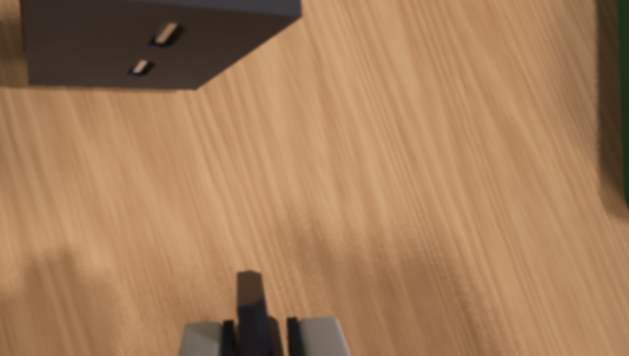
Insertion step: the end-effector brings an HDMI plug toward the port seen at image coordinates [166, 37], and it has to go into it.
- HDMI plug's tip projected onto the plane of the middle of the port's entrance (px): (236, 34)
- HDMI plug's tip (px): (249, 285)
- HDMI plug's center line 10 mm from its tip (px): (258, 347)

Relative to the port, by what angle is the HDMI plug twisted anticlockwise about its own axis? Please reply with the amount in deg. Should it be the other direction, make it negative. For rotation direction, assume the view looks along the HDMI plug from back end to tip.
+23
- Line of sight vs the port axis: 72°
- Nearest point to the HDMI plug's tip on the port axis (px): (170, 290)

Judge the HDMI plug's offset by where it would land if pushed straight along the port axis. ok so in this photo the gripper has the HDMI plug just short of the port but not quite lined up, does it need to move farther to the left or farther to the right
farther to the left

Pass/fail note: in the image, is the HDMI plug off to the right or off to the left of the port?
Off to the right

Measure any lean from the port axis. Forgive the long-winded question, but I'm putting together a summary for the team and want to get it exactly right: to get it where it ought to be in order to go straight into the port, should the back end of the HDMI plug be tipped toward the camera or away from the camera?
Toward

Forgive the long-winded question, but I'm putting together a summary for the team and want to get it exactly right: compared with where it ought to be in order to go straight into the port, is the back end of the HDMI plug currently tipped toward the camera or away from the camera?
Away

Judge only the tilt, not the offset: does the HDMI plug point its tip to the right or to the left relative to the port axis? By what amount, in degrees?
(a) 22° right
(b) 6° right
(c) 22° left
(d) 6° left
d

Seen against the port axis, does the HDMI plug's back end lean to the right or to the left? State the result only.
Right
